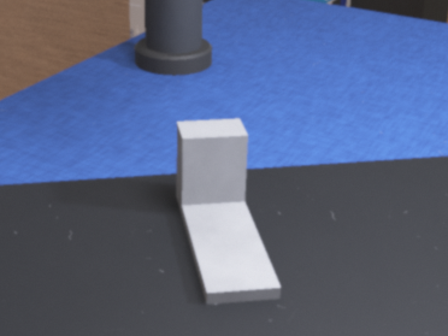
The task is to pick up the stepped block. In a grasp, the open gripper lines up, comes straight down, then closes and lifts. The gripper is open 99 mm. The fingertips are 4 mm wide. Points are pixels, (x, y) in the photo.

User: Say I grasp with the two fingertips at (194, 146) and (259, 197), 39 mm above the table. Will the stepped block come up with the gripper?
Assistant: Yes.
